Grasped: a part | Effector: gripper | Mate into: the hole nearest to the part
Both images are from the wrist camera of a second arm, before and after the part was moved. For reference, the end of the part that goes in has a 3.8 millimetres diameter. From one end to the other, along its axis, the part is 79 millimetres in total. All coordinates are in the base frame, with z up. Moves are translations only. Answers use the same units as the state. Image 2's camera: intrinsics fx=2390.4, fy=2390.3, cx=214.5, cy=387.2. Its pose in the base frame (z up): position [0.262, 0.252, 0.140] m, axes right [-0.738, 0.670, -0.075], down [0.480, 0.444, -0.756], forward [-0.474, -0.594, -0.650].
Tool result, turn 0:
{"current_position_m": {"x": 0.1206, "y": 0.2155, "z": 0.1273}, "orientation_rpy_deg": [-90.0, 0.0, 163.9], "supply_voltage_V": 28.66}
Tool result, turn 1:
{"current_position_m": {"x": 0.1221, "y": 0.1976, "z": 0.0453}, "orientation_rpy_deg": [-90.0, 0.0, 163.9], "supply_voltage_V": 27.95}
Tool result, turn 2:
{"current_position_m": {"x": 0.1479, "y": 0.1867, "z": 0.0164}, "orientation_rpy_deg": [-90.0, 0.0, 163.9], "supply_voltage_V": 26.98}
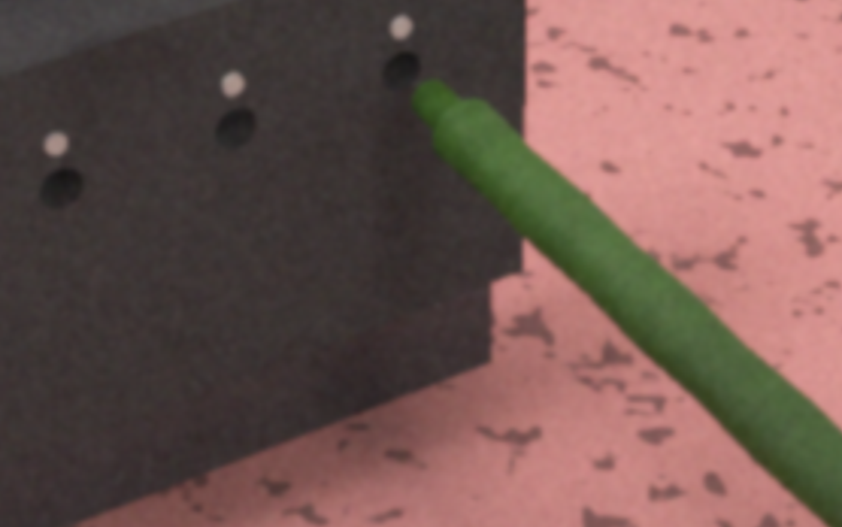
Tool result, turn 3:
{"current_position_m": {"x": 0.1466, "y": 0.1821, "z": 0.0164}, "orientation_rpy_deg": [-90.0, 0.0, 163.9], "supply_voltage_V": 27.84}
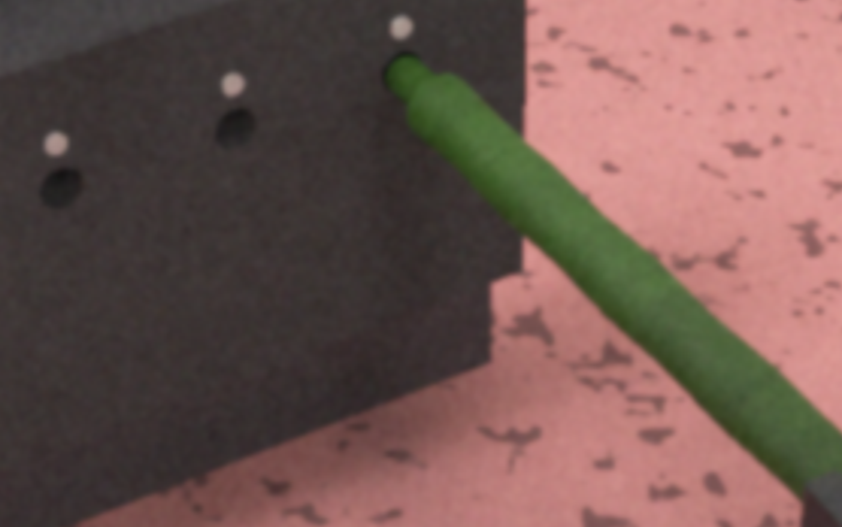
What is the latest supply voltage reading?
27.84 V
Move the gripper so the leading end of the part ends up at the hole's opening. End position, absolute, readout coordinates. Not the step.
{"x": 0.1467, "y": 0.1819, "z": 0.0166}
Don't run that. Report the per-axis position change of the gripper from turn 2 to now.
{"x": -0.0013, "y": -0.0046, "z": 0.0000}
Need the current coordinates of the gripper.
{"x": 0.1466, "y": 0.1821, "z": 0.0164}
